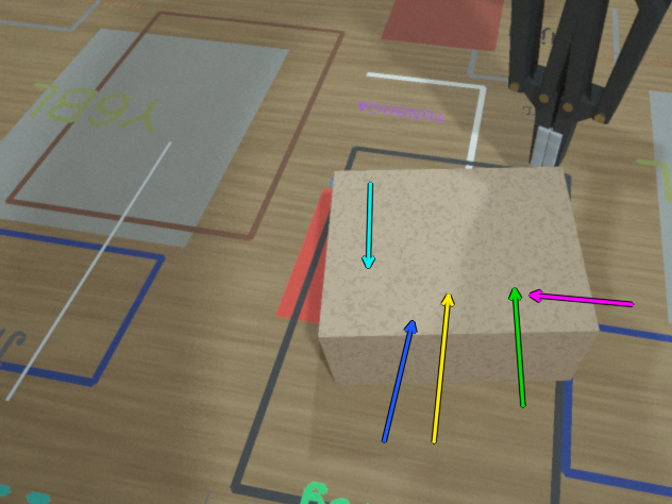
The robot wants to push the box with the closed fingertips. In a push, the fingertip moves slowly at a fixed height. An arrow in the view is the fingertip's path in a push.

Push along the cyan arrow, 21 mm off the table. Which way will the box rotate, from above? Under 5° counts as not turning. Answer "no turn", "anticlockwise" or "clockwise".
anticlockwise
